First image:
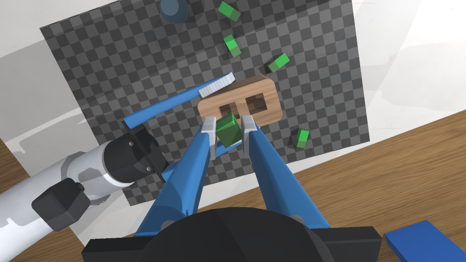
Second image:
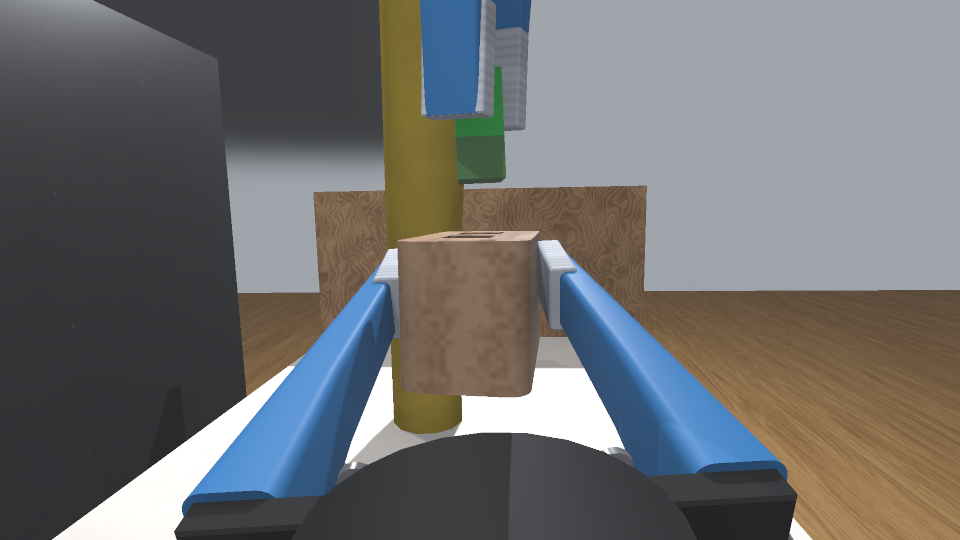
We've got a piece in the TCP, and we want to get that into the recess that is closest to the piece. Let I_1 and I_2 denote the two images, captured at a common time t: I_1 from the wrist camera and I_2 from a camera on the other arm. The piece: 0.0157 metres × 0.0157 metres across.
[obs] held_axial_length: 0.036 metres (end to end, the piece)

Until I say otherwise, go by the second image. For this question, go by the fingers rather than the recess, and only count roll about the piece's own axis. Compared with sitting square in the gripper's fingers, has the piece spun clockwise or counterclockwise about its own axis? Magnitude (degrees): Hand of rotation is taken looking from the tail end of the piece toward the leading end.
29° counterclockwise
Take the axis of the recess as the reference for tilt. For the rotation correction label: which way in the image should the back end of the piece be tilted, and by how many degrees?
Right, 2°
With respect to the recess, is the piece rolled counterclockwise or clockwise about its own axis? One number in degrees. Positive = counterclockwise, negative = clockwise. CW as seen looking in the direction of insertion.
12
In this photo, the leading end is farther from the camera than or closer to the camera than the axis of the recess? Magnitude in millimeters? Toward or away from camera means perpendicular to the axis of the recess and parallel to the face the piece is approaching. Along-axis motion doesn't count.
3.3 mm closer
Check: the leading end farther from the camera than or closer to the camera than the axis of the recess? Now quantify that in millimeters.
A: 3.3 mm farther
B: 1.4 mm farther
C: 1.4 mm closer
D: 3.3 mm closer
D
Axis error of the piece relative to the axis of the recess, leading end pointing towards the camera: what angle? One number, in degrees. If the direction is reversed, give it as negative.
1
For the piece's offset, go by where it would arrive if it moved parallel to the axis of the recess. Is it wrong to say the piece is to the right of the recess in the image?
No
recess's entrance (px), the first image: [229, 112]
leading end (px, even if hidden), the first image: [228, 123]
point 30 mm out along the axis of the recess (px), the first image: [229, 121]
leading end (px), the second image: [480, 181]
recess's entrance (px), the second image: [469, 236]
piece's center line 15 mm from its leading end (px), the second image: [478, 137]
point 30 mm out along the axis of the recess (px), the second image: [468, 149]
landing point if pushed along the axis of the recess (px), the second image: [481, 236]
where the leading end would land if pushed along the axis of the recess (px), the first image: [228, 118]
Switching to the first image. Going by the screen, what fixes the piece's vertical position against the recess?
Bring it higher
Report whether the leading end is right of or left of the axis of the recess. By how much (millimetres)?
0.9 mm left
